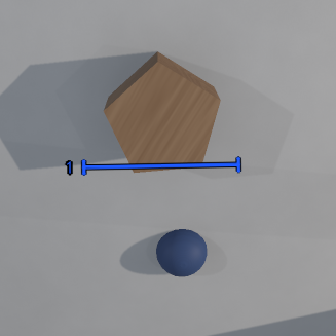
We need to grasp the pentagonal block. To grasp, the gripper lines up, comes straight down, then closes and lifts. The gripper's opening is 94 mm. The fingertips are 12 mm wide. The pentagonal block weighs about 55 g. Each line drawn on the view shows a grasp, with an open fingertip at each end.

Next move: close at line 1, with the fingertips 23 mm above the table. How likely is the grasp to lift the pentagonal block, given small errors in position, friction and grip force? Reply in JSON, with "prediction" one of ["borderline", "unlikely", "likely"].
{"prediction": "likely"}
